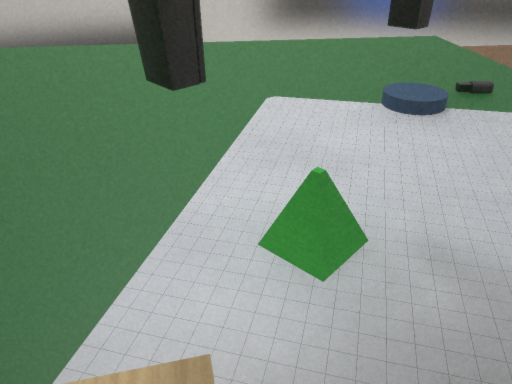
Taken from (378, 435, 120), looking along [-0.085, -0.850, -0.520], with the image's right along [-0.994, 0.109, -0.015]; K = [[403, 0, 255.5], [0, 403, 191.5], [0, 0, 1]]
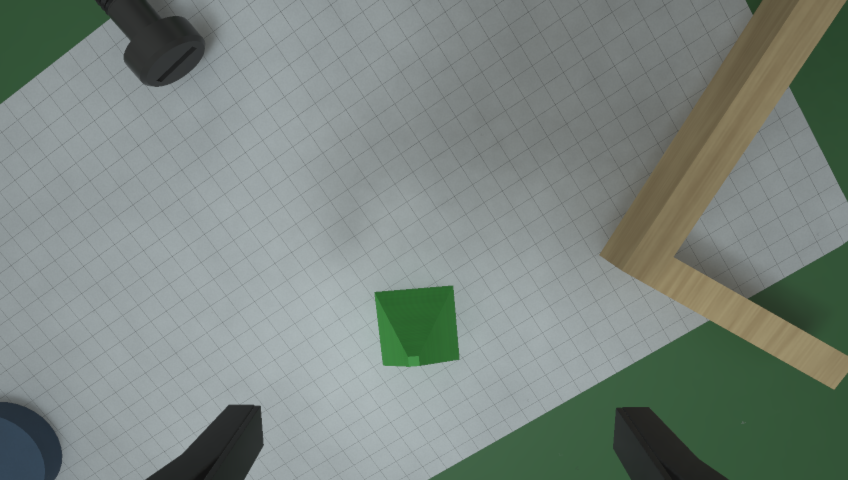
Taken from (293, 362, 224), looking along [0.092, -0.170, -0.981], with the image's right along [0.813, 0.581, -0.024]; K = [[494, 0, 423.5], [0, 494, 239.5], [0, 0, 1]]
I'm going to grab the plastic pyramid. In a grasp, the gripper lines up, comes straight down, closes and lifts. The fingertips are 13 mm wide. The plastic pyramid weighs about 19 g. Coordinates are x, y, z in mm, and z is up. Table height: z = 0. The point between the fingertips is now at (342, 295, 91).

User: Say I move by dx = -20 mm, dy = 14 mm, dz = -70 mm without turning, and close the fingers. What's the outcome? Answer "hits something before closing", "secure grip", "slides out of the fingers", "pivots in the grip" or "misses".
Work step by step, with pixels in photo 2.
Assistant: Open fingertips: (297, 284) and (540, 284)
Their height above the table: 21 mm
Way in: clear.
Between the pads: nothing. They close 9 mm to the side of it.
Answer: misses

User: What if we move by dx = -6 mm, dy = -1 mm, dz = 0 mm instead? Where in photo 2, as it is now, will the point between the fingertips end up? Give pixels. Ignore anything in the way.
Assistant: (417, 418)

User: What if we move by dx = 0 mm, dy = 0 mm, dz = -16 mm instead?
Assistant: (436, 399)

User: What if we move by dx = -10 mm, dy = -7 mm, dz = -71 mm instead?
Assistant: (408, 335)

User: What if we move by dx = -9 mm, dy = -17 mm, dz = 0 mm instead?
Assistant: (379, 450)
